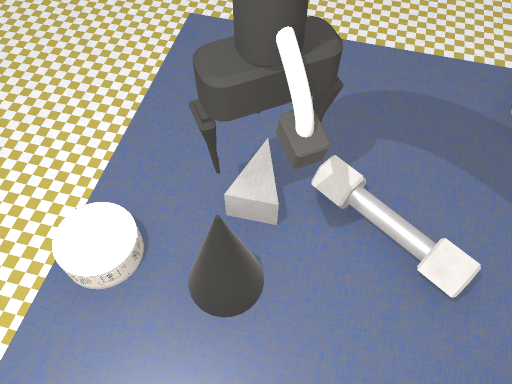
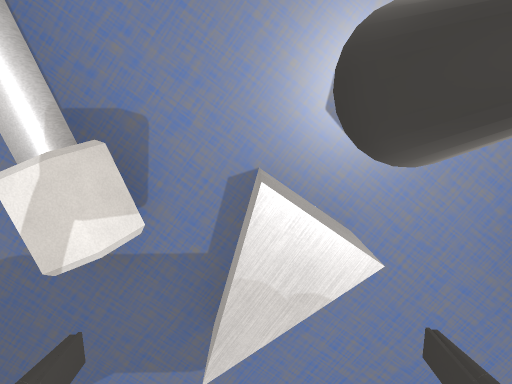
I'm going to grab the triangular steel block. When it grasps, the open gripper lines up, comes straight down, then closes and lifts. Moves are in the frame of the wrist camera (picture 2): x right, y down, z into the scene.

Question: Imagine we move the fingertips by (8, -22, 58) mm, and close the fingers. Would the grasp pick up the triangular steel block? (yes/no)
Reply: yes

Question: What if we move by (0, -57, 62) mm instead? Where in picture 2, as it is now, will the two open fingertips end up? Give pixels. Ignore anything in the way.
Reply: (150, 170) and (359, 168)

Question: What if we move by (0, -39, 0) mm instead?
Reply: (84, 217) and (423, 214)
